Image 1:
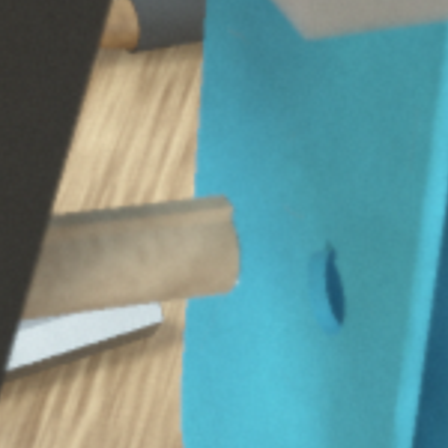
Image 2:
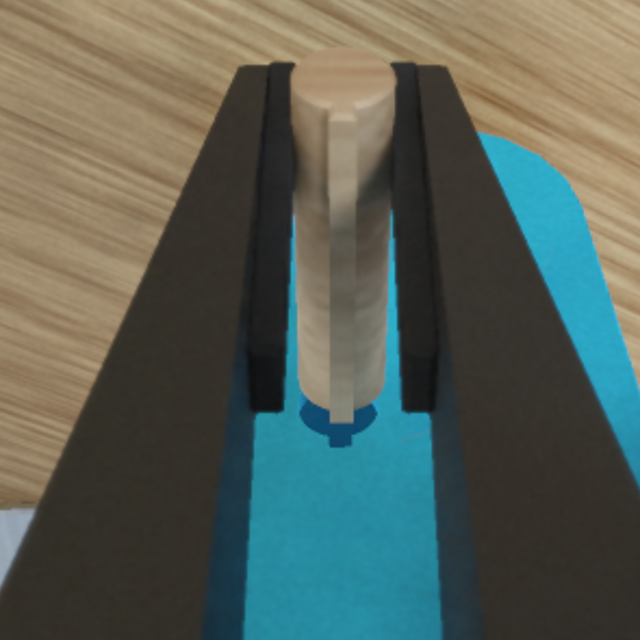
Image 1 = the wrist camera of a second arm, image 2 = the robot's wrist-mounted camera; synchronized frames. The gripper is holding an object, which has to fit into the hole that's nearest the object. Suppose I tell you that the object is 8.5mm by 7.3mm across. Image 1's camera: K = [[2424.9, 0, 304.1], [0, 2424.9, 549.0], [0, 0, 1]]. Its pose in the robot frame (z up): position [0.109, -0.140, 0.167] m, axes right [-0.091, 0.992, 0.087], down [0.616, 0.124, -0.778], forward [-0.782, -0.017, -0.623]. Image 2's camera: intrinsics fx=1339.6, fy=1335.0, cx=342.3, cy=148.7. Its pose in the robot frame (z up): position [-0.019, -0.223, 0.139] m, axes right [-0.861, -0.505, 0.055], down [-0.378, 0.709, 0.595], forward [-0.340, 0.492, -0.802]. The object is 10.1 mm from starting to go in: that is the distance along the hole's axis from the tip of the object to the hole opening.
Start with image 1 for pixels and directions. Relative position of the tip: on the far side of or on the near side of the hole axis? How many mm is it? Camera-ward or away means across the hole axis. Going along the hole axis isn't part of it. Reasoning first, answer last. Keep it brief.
Image 1: tip at [224, 249], hole at [325, 292]
Image 2: tip at [341, 380], hole at [338, 406]
Let g be the gap along the axis, d the offset away from image 1's camera, and s the offset downward in image 1
s ≈ -5.1 mm
In image 1 it looks 7.7 mm out along the axis: 0.91 g + 0.41 d + 0.01 s = 7.7
In image 2 it looks 0.3 mm across the axis (right is positive): 0.79 d - 0.62 s = 0.3
Solving: g = 10.1 mm, d = -3.6 mm
=> 3.6 mm to the near side
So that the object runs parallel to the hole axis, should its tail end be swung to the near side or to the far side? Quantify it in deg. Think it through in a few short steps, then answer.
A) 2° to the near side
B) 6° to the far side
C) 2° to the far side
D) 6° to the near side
If it were straight, the object would be seen about 68° from end-on
It's seen about 66° from end-on
Its tail end leans 68 - 66 = 2° to the near side, so its tip points to the far side
=> C
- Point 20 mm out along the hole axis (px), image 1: [111, 332]
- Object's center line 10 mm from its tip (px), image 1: [113, 263]
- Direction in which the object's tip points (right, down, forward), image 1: [0.90, -0.17, 0.41]
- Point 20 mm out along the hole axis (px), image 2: [337, 243]
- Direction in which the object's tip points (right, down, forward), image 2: [0.00, 0.77, 0.64]
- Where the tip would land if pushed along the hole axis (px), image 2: [341, 458]
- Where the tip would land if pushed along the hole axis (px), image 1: [332, 230]
